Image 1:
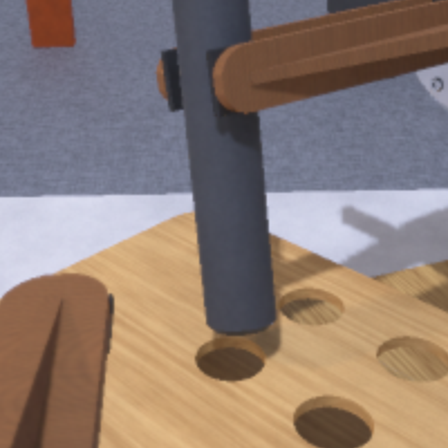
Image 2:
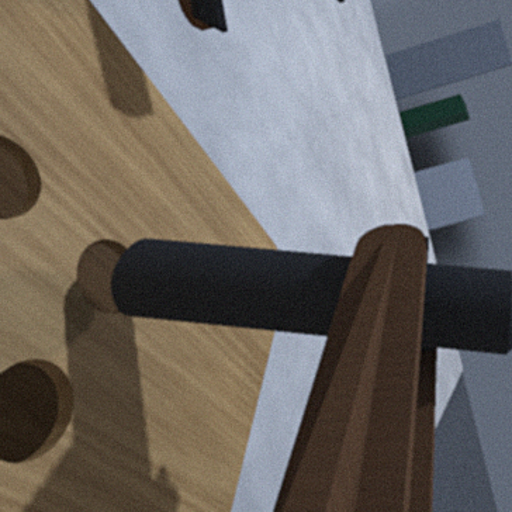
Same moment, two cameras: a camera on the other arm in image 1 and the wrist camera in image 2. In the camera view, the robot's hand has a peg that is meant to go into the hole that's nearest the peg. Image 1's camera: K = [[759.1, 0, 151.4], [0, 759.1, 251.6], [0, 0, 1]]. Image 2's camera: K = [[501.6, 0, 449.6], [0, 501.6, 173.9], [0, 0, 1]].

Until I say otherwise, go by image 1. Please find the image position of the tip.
(241, 326)
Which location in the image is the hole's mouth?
(230, 358)
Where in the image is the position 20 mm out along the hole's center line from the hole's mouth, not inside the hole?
(230, 301)
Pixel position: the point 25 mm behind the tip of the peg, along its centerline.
(233, 240)
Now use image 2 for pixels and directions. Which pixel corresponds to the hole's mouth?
(110, 275)
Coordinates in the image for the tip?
(133, 276)
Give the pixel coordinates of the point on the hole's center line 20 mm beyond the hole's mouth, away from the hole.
(176, 257)
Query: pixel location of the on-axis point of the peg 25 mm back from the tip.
(226, 284)
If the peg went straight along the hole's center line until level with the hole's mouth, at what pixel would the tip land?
(101, 284)
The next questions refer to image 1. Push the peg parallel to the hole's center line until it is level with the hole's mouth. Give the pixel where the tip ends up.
(241, 353)
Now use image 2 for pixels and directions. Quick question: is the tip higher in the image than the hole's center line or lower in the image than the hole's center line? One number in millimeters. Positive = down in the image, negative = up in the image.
1.7
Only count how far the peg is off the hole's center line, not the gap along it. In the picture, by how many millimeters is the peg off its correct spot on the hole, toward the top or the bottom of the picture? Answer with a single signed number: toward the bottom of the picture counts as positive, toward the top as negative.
+1.7 mm
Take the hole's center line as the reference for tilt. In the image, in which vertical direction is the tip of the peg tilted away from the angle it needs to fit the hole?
Up
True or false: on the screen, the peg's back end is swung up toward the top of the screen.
False
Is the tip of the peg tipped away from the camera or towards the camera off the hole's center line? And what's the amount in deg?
3 deg towards
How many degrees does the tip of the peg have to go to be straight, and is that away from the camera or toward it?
3°, away from the camera
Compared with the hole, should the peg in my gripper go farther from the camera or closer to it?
It should go farther from the camera.
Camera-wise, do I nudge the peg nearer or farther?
farther
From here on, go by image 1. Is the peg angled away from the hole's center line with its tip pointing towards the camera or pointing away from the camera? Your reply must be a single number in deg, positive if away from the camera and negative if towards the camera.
-19
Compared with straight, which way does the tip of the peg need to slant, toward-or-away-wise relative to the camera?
Away from the camera
